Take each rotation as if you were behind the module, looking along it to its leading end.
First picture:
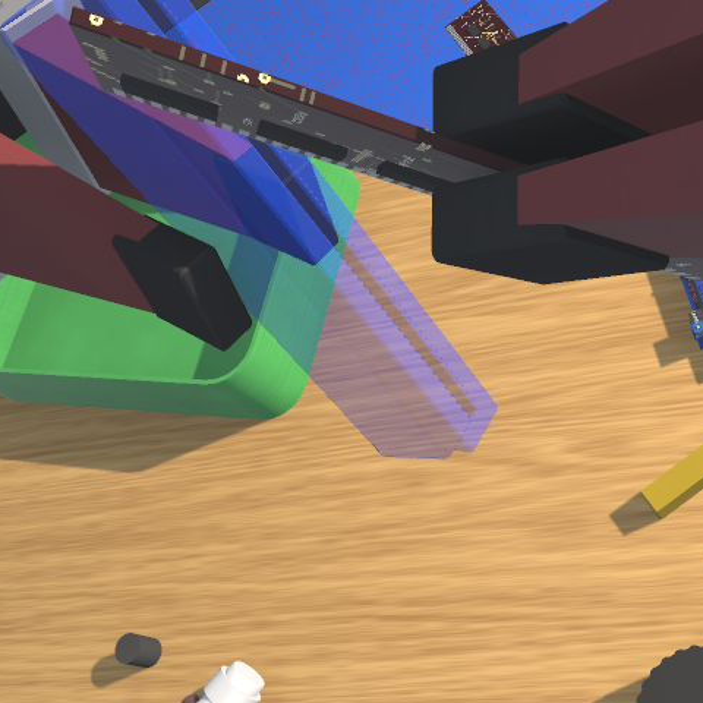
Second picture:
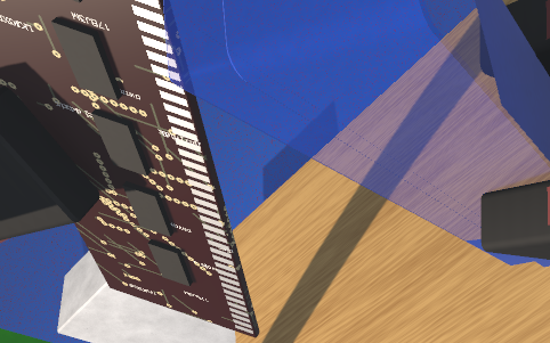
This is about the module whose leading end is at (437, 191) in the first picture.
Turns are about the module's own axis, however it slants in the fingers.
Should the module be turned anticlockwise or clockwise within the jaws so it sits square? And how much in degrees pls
anticlockwise, 11.7°
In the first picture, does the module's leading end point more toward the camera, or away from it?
away
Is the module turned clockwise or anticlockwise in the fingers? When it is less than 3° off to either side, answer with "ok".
clockwise
